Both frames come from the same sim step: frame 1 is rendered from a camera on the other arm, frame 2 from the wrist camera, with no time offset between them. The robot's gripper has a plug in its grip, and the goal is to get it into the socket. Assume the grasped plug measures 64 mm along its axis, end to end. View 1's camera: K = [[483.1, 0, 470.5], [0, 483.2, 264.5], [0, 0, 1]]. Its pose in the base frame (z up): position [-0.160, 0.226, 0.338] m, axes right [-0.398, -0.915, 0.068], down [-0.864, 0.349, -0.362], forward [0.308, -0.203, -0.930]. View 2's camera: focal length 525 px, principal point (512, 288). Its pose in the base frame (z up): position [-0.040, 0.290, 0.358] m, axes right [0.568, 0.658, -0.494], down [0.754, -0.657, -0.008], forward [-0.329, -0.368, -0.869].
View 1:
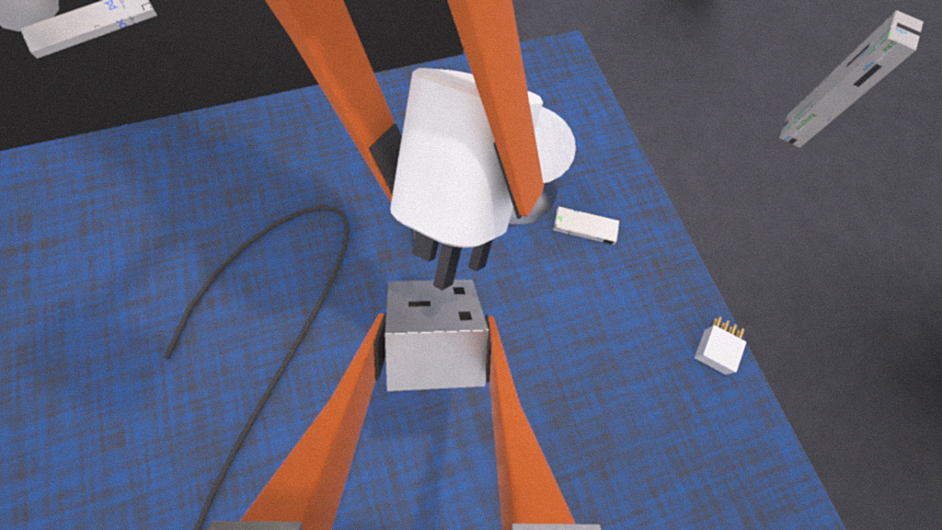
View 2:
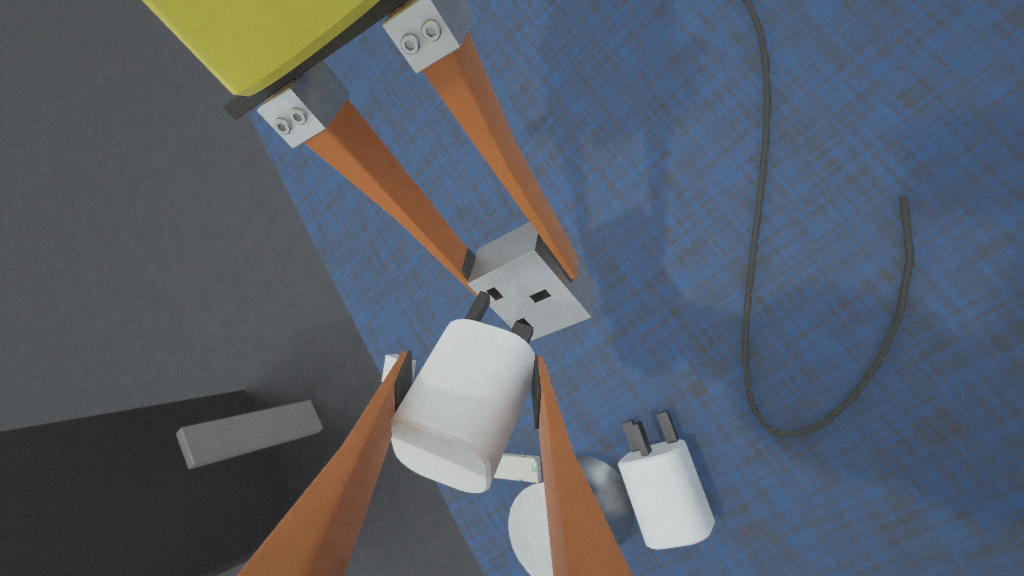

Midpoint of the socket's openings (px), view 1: (438, 303)
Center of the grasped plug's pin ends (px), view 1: (439, 265)
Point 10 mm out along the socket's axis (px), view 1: (438, 280)
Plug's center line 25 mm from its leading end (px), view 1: (453, 202)
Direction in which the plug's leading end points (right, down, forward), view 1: [-0.22, 0.87, 0.45]
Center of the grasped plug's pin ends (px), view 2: (507, 321)
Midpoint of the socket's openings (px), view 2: (526, 302)
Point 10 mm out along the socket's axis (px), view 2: (523, 318)
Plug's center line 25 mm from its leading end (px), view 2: (483, 368)
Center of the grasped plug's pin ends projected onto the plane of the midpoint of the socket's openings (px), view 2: (514, 287)
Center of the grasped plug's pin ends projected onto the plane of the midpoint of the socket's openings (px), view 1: (438, 314)

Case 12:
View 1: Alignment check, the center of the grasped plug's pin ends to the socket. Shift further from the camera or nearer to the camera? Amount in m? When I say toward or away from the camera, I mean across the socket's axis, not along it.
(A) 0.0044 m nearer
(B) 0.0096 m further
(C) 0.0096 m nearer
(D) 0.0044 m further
B

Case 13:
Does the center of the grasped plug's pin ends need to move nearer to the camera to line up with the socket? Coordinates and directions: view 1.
No

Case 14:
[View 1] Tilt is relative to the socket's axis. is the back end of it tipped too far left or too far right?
right

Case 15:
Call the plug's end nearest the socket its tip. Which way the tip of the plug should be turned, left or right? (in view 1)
It should be turned to the right.

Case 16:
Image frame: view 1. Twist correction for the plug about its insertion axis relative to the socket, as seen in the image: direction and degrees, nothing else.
counterclockwise 40°

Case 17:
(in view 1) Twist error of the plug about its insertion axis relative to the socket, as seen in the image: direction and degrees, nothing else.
clockwise 40°

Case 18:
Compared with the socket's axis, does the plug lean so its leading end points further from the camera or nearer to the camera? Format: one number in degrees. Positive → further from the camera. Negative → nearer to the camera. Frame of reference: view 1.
+5

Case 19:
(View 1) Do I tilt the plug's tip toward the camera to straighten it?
Yes.
